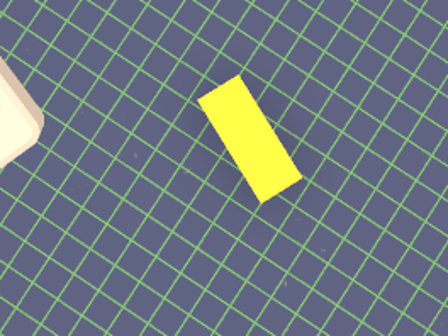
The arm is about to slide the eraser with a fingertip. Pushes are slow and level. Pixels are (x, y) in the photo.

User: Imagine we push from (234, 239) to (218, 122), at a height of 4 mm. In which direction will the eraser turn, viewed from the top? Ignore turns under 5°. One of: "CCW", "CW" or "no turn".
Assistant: CW
